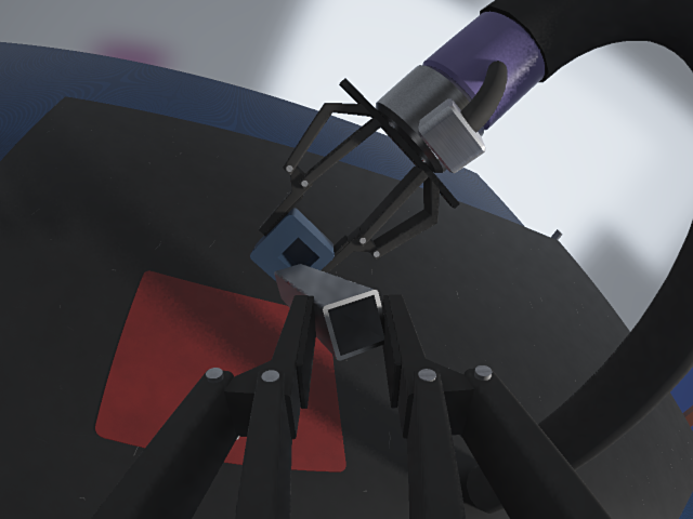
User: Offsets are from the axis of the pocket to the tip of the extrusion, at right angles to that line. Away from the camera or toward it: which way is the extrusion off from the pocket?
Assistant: away
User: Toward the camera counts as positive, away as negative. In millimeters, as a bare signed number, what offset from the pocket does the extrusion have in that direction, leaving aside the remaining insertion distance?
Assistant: -8.0
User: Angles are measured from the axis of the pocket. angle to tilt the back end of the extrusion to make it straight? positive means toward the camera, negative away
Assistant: -21°
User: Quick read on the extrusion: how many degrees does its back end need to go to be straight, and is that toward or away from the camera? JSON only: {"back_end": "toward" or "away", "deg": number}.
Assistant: {"back_end": "away", "deg": 21}
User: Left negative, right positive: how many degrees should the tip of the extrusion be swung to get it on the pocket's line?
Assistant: 11°
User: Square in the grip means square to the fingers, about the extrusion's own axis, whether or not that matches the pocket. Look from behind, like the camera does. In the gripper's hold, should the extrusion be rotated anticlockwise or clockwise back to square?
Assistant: It should be rotated clockwise by 14 degrees.
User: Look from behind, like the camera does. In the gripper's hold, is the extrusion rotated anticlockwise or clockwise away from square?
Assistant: It's rotated anticlockwise by 14 degrees.
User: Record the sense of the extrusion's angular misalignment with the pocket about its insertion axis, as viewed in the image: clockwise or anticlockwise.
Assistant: clockwise
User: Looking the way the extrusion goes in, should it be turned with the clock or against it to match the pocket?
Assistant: Against it
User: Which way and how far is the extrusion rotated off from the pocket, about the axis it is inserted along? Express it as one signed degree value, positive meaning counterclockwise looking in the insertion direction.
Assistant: -32°
